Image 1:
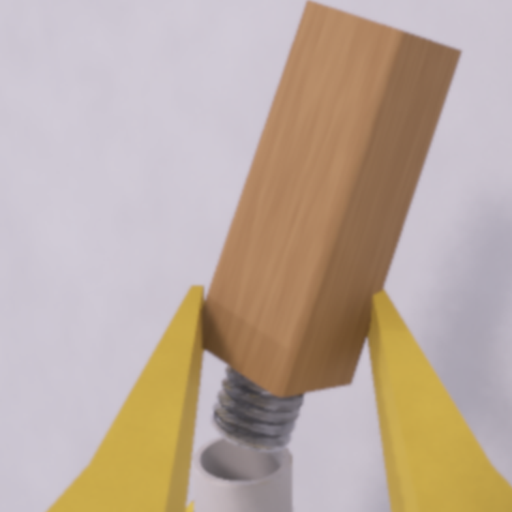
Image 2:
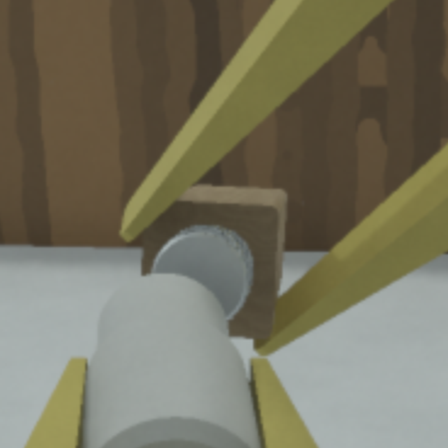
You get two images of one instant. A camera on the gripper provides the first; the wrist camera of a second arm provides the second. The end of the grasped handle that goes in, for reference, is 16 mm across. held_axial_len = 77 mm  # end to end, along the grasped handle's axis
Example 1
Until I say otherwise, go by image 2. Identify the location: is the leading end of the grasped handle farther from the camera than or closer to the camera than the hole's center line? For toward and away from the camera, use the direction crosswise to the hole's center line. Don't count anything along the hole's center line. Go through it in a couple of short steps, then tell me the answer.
Image 2: tip at [198, 281], hole at [162, 331]
Image 1: tip at [248, 432], hole at [242, 457]
Let g be the gap along the axis, d the offset away from image 2's camera, and s the offset to the right in image 2
s ≈ 6.4 mm
In image 2 it looks 7.5 mm out along the axis: 0.44 g - 0.9 d + 0.03 s = 7.5
In image 1 it looks 4.6 mm out along the axis: 0.85 g + 0.33 d - 0.41 s = 4.6
Solving: g = 9.8 mm, d = -3.3 mm
=> Closer

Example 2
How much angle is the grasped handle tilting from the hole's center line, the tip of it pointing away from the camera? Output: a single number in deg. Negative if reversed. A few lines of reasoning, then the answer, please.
Tip at [198, 281]
50 mm back along its center line: [226, 247]
If it were straight, that would be at [184, 175]
The difference has a component of 71.2 px farther from the camera
At about 4.81 px/mm, that's 71.2 / 4.81 = 14.8 mm
Its tail end leans asin(14.8 / 50) = 17° that way, so its tip points closer to the camera
=> -17

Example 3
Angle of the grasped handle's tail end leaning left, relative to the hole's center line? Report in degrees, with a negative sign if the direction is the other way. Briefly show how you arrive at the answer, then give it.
Tip at [198, 281]
50 mm back along its center line: [226, 247]
If it were straight, that would be at [184, 175]
The difference has a component of 35.2 px right
At about 5.16 px/mm, that's 35.2 / 5.16 = 6.8 mm
Its tail end leans asin(6.8 / 50) = 8° that way, so its tip points left
=> -8

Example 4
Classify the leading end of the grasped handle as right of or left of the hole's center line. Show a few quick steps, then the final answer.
Tip at [198, 281], hole at [162, 331]
Gap along the axis ≈ 9.9 mm
Pushed straight in, it lands at [202, 307]
Its miss has a component of 42.2 px right
Scale that way ≈ 6.6 px/mm
Offset = 42.2 / 6.6 = 6.4 mm
=> Right
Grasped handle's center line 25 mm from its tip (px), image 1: [289, 310]
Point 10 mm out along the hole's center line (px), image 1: [241, 412]
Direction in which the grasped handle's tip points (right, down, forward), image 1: [-0.30, 0.92, 0.26]
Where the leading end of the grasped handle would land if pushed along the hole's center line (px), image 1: [250, 477]

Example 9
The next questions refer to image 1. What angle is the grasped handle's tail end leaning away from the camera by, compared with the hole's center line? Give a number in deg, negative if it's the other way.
5

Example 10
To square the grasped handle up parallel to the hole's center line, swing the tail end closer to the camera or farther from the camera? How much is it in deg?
5 deg closer
